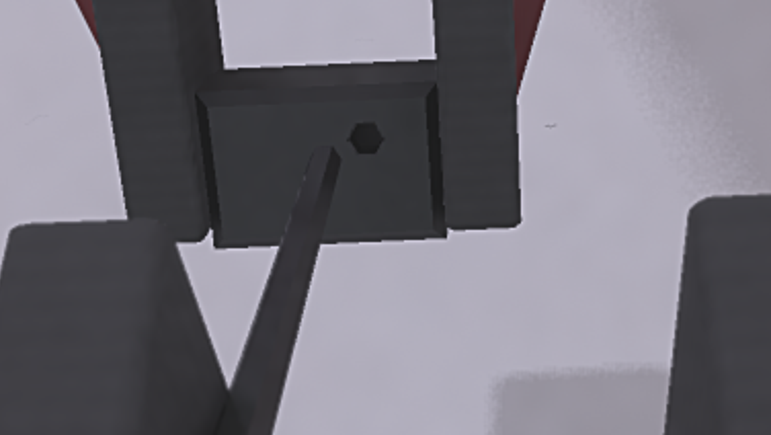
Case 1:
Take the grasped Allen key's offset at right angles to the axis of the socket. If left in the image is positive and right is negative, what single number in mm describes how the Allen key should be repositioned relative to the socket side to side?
-3 mm
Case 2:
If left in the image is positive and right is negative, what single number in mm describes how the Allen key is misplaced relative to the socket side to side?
+3 mm
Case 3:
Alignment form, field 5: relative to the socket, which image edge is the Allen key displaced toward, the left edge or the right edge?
Left edge
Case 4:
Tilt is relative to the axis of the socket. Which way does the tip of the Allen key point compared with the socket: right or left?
Left
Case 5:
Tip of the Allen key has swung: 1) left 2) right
1
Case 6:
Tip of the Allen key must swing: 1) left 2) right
2
